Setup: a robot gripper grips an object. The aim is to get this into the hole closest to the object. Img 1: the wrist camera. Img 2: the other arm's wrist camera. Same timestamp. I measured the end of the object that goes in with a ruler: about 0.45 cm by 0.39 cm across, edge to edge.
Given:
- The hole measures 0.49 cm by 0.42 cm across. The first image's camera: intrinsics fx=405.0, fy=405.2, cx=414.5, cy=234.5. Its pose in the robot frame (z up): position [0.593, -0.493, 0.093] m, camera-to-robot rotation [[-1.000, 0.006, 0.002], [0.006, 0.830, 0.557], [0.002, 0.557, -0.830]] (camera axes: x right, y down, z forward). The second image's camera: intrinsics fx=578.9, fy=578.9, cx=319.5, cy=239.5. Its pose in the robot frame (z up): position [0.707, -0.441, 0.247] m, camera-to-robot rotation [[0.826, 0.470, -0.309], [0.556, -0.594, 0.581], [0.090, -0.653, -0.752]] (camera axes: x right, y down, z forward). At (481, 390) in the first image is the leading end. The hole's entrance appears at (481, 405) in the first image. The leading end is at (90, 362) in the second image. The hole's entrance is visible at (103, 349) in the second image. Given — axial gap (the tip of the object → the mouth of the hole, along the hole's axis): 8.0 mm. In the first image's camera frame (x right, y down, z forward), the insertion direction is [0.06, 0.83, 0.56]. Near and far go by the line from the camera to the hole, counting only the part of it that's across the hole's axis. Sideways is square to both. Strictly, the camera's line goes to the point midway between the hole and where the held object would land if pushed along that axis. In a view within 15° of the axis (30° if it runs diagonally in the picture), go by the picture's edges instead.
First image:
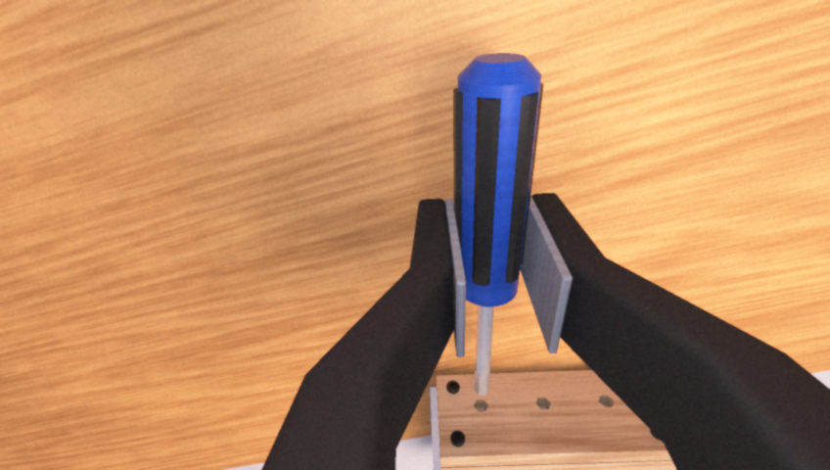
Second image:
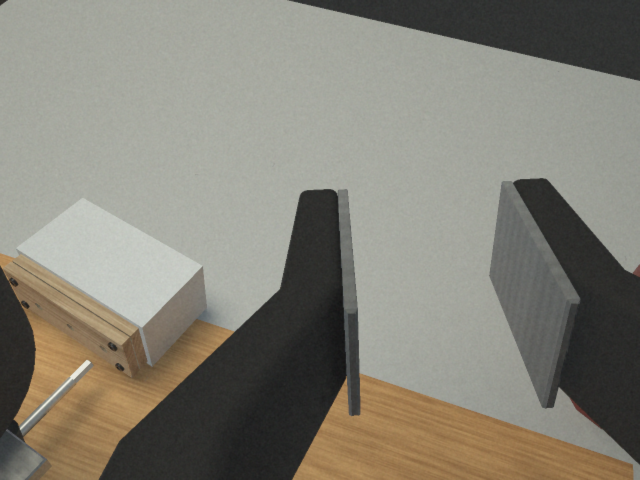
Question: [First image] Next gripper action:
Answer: It's lined up and straight, so push it straight in.

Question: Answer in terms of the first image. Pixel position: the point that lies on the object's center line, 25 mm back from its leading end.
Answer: (484, 334)

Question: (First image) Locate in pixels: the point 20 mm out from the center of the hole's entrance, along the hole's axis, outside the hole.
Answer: (483, 365)

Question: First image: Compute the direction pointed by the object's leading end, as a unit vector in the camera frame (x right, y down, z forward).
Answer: [0.06, 0.83, 0.56]

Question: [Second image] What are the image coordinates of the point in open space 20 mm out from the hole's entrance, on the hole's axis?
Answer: (68, 383)

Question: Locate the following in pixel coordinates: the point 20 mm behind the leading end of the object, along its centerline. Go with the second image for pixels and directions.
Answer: (54, 398)

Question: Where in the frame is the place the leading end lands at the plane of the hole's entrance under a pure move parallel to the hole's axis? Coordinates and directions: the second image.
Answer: (103, 349)

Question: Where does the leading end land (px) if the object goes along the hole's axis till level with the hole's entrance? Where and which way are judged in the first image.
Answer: (480, 405)

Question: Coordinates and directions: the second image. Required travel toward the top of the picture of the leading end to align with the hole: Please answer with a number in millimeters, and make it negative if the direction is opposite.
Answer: 0

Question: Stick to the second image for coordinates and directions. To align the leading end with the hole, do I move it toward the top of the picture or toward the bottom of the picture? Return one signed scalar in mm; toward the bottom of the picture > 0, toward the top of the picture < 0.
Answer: 0
